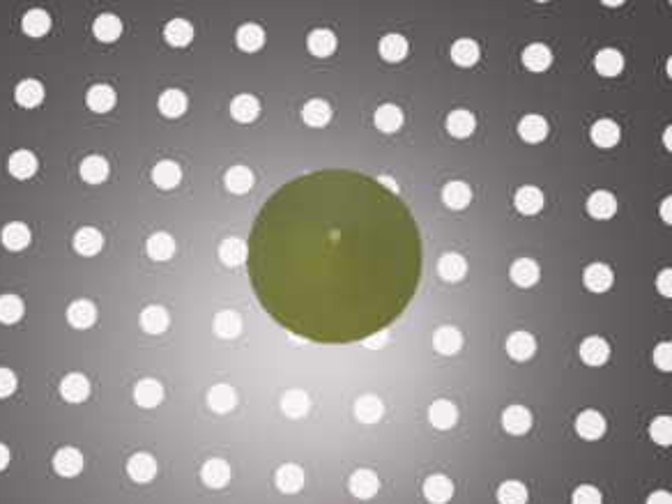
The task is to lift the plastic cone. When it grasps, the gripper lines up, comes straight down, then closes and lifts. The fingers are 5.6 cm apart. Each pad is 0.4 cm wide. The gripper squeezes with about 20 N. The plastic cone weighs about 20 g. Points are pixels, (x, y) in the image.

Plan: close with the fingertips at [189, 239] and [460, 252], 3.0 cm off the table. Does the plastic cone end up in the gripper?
Yes
